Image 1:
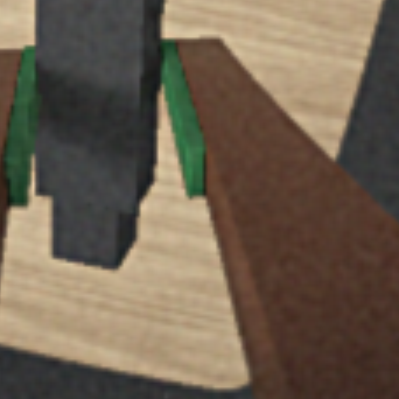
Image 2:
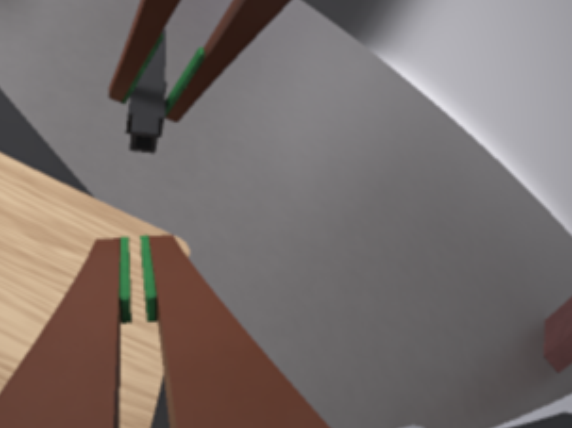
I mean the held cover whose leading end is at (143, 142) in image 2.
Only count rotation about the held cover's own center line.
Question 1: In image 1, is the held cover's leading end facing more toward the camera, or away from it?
away
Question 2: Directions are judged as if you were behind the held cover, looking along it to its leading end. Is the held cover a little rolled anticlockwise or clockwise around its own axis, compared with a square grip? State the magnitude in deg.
20 degrees clockwise
